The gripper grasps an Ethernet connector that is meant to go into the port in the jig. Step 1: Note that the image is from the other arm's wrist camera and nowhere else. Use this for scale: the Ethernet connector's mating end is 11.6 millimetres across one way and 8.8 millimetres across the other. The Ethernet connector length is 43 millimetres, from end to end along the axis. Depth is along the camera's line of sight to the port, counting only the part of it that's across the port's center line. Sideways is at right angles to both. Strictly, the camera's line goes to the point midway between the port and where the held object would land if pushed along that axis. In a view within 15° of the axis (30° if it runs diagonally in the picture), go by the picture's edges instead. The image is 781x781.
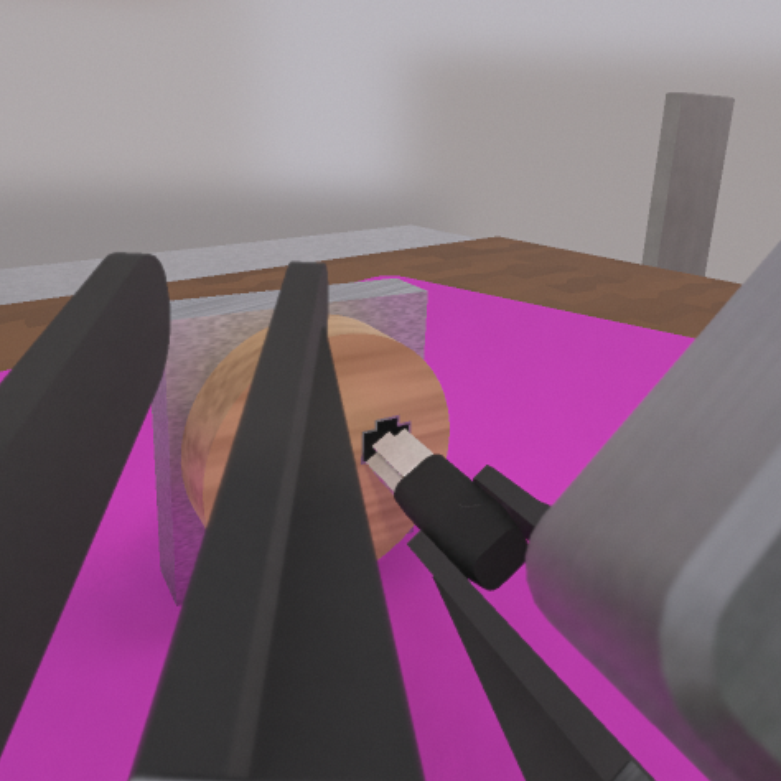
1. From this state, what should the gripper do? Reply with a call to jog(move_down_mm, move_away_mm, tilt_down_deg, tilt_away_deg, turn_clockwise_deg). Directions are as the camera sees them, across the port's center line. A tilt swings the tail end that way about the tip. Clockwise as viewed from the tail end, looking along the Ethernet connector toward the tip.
jog(-1.3, -0.5, -3, 3, 34)
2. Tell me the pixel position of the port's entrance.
[386, 442]
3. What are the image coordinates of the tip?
[391, 454]
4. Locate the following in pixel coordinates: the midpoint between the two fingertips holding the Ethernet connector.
[455, 516]
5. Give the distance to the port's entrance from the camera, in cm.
16.7 cm
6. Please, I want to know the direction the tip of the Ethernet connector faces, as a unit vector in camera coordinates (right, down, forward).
[-0.44, -0.26, 0.86]
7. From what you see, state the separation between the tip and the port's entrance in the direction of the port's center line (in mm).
3.3 mm
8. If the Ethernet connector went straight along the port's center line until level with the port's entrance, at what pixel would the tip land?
[384, 448]
